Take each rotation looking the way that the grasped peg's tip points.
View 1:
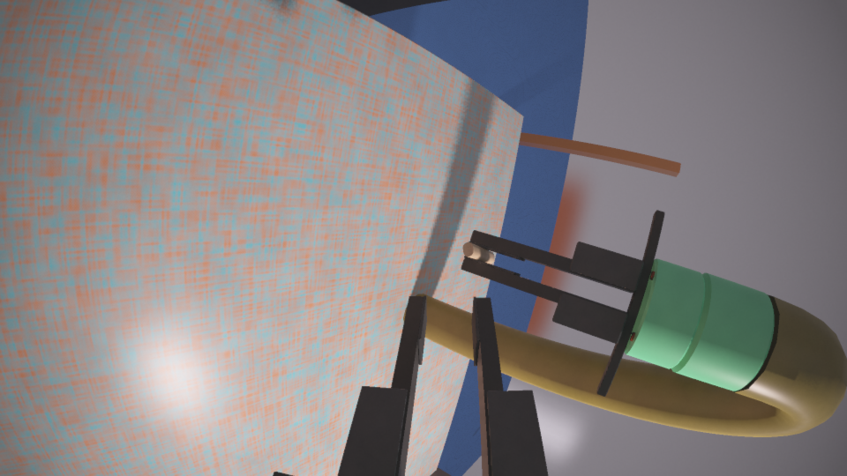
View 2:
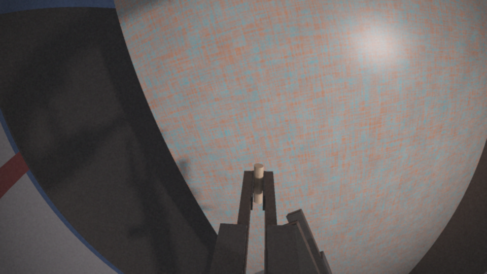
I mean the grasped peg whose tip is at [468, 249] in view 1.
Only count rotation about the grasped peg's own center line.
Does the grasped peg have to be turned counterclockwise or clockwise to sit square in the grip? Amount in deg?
28 degrees counterclockwise

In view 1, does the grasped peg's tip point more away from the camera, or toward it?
toward

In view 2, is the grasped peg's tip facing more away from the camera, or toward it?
away

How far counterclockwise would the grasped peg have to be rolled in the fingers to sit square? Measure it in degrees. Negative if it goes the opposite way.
28
